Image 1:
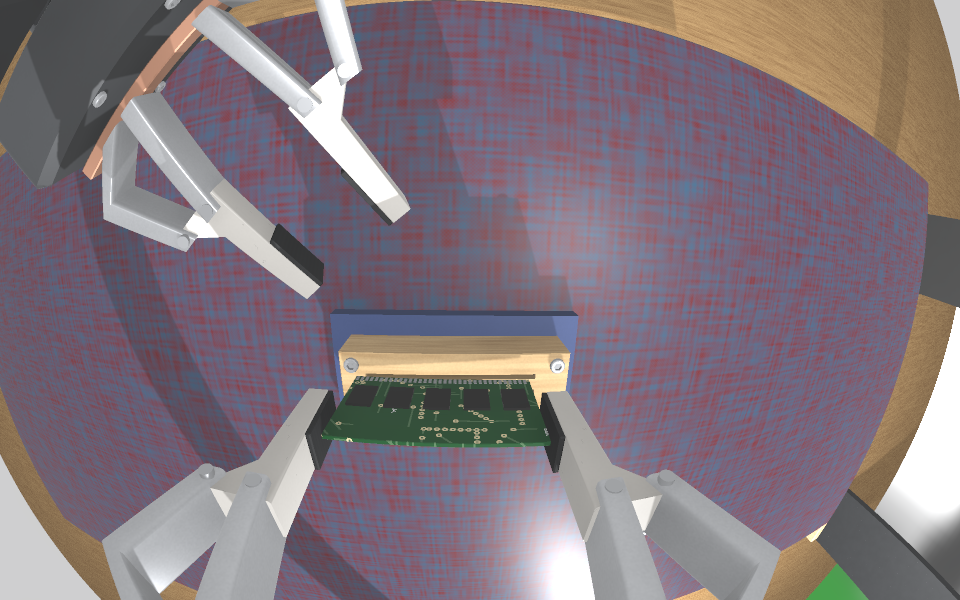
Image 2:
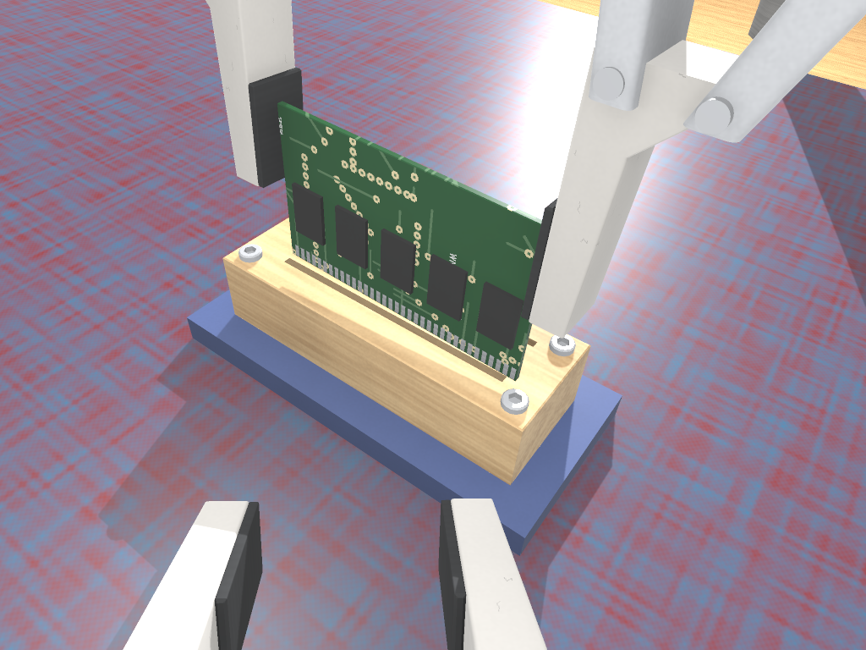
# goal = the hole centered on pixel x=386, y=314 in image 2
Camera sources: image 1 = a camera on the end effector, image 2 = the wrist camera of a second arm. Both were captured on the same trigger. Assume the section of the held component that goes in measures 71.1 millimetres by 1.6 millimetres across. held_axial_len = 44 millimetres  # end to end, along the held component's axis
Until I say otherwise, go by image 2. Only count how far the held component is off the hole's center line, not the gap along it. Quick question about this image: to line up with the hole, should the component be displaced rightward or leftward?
It should be displaced leftward.

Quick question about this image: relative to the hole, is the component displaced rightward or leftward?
It's displaced rightward.

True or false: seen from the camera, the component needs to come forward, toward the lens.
False

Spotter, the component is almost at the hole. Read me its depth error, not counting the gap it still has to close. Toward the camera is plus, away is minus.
+2 mm
